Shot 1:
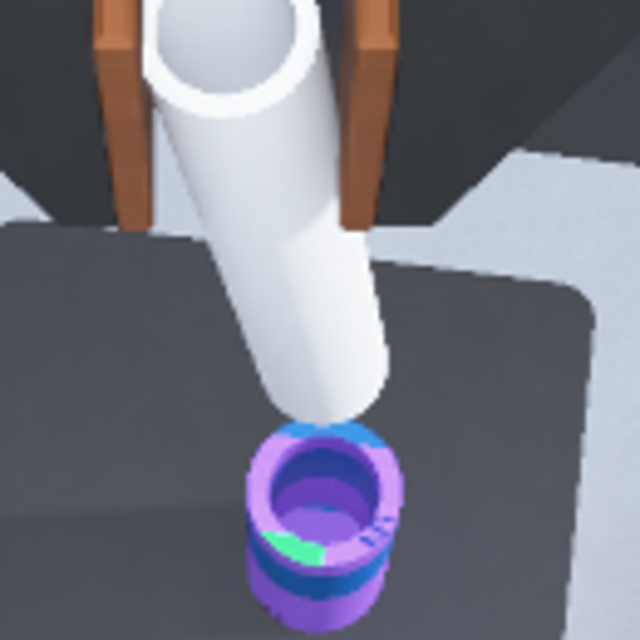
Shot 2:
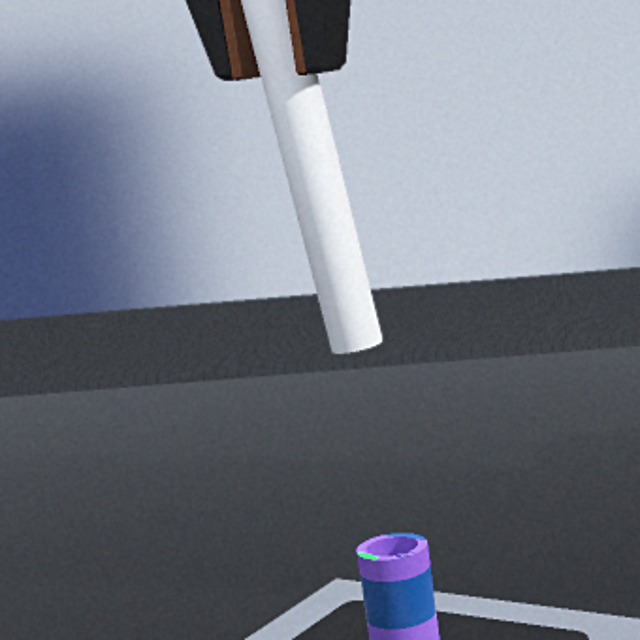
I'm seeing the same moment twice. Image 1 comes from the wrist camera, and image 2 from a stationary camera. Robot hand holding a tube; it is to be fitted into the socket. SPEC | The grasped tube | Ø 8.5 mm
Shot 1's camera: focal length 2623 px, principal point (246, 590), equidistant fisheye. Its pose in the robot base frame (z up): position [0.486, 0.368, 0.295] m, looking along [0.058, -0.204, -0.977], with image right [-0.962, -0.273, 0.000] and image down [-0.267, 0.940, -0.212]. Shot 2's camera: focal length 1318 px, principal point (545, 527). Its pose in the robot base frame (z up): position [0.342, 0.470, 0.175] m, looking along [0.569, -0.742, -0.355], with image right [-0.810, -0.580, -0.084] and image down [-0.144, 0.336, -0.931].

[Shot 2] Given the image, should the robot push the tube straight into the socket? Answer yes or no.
No. Swing the tube's tail end 6.2° to the right, pivoting on its tip. Move the tube 1.2 mm to the right. Then guide it straight in.
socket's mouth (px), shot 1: (324, 490)
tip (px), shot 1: (323, 363)
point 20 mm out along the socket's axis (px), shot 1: (332, 421)
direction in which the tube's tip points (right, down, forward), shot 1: [0.10, 0.18, 0.98]
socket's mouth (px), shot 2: (392, 546)
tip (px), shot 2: (357, 345)
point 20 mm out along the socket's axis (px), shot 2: (377, 436)
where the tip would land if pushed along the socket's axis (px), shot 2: (385, 546)
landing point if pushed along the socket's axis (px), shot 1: (310, 495)
